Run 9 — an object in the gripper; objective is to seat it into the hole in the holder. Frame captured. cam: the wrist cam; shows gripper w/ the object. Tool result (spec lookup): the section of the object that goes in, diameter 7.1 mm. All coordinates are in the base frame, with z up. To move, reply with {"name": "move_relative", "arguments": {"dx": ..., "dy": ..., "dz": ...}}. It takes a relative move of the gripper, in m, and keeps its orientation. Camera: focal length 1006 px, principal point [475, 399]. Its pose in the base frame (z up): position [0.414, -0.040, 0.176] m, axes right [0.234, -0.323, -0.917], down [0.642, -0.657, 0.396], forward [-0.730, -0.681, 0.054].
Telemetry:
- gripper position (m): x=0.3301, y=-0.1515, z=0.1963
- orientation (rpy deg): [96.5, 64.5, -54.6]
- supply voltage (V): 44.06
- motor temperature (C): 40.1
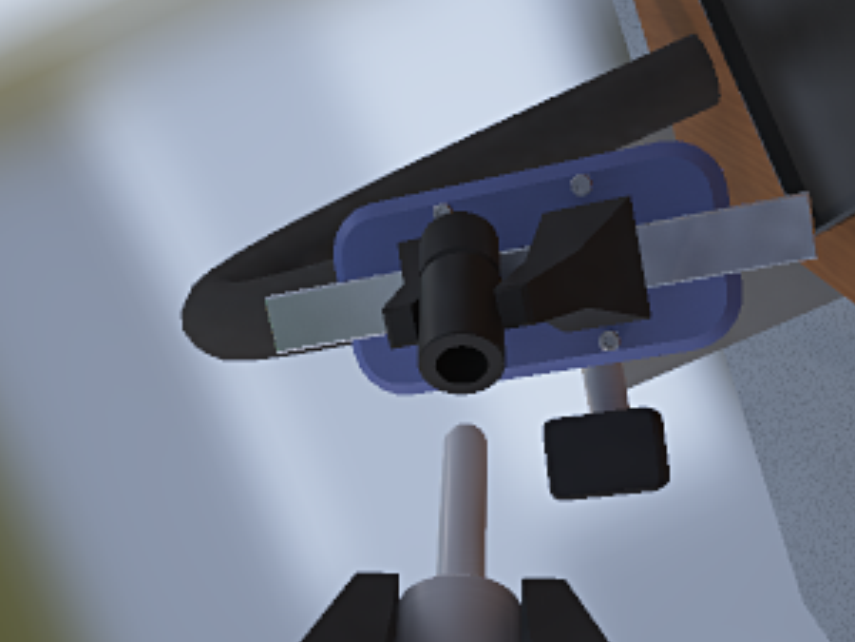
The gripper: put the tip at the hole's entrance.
{"name": "move_relative", "arguments": {"dx": -0.0141, "dy": 0.0005, "dz": -0.0030}}
